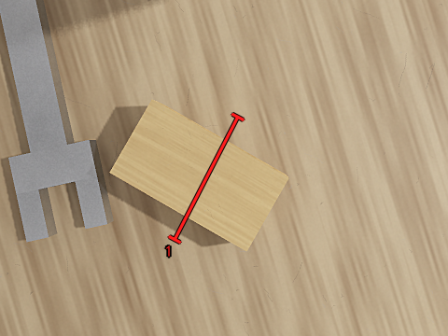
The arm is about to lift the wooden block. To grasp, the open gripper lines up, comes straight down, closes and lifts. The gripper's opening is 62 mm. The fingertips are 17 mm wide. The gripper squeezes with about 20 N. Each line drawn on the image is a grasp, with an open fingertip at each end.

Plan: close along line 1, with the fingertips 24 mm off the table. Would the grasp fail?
No
